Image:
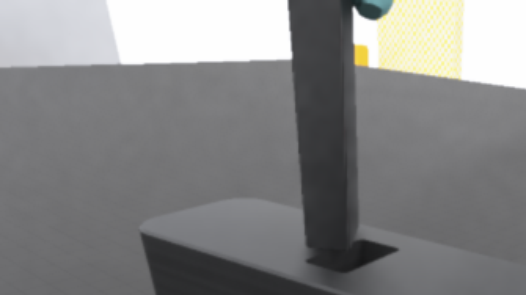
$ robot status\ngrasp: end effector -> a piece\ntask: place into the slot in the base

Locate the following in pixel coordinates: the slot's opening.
(353, 255)
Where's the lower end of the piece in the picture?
(333, 235)
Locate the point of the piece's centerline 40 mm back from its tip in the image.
(324, 38)
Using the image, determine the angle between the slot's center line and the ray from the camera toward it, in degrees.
71°
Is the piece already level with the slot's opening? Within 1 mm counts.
Yes
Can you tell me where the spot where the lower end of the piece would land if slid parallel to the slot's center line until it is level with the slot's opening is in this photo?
(333, 238)
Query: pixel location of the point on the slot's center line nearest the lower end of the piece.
(353, 252)
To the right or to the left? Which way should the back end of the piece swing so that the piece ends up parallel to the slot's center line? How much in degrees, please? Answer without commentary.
Left, 1°
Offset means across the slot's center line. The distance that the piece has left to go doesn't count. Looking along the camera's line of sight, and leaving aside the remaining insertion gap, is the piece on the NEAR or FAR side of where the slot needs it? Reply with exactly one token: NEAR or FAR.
FAR
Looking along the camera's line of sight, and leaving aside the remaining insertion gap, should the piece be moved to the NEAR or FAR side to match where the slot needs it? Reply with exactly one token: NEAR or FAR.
NEAR
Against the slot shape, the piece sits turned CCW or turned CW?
CCW
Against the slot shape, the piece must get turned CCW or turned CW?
CW
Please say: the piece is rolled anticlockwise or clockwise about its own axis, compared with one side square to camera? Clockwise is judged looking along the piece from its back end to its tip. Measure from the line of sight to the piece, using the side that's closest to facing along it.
Clockwise
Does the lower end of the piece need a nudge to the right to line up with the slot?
Yes
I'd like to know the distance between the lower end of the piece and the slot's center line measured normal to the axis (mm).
13 mm
